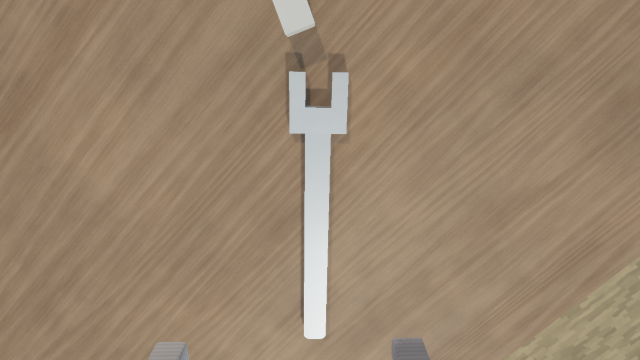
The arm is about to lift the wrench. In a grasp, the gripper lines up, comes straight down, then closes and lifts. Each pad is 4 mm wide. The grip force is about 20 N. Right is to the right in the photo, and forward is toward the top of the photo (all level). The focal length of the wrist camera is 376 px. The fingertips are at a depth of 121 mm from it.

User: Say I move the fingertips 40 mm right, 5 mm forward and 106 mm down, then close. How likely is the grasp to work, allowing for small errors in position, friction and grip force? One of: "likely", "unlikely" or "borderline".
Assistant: unlikely

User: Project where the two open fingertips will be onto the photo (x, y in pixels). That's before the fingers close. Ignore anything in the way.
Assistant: (314, 207) and (425, 206)

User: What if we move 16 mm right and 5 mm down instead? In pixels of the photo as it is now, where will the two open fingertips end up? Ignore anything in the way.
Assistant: (241, 337) and (435, 334)

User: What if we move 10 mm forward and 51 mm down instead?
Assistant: (222, 247) and (370, 245)

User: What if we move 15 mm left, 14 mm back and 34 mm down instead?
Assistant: (180, 318) and (336, 315)

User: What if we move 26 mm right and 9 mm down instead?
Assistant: (273, 330) and (461, 326)

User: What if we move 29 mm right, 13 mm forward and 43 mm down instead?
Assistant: (288, 247) and (442, 244)

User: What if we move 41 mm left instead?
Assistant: (57, 351) and (262, 347)

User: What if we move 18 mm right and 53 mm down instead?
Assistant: (264, 263) and (407, 261)
